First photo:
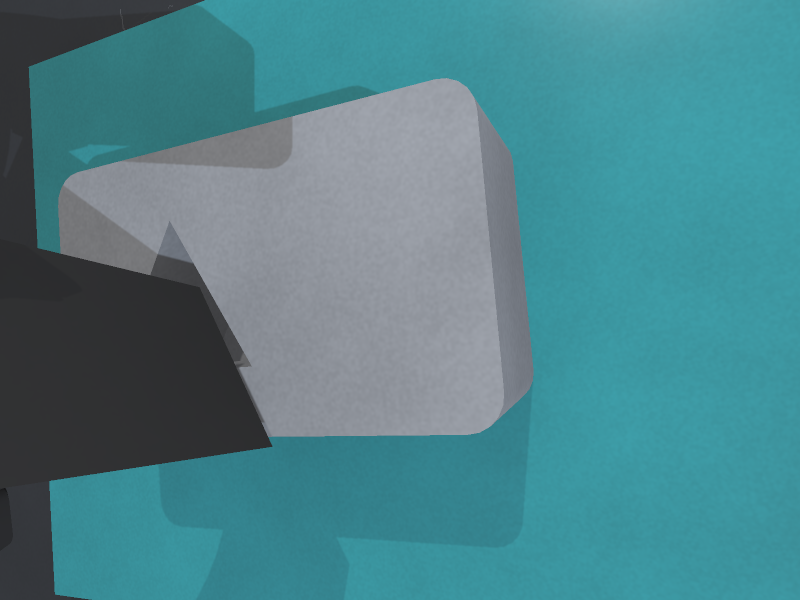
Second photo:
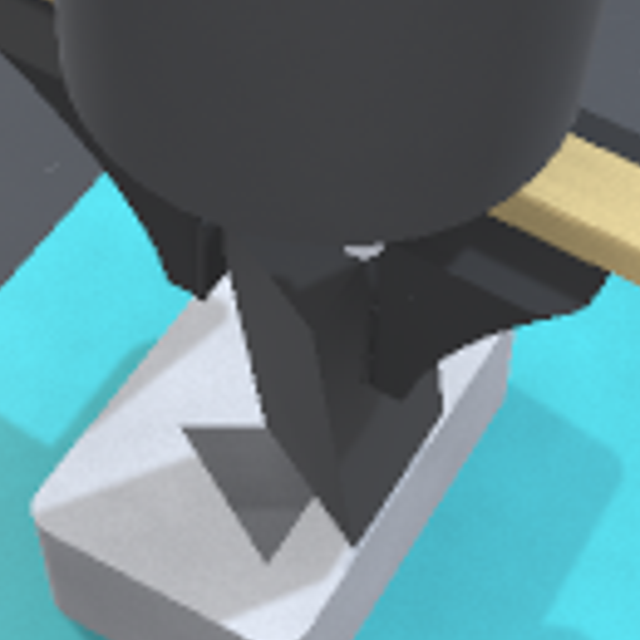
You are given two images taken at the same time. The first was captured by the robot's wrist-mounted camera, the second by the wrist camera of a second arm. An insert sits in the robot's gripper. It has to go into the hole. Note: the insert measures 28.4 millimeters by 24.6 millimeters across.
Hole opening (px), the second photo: [269, 471]
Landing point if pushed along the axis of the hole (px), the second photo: [353, 472]
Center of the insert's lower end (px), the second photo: [354, 460]
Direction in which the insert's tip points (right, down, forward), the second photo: [0.09, 0.65, 0.75]
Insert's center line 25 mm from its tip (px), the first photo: [33, 391]
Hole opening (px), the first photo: [175, 320]

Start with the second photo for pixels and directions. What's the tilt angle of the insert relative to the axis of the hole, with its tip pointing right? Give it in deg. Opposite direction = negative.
7
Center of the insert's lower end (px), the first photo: [196, 391]

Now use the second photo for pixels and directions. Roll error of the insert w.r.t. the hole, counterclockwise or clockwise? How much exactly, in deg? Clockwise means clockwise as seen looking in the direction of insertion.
0°

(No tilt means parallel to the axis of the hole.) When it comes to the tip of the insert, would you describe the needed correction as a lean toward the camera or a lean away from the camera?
Away

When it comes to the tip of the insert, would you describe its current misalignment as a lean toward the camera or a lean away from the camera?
Toward
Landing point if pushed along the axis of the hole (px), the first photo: [211, 388]

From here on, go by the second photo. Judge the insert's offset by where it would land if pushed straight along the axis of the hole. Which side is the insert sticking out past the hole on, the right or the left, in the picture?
right

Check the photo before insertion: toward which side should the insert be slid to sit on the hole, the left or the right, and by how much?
The left, 13.1 mm
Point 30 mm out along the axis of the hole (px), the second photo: [265, 358]
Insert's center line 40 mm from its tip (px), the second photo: [323, 290]
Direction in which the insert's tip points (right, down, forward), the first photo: [0.39, 0.15, 0.91]

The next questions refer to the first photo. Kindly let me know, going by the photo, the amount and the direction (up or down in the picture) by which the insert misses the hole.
Down, 11.5 mm

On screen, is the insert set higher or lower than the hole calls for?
lower
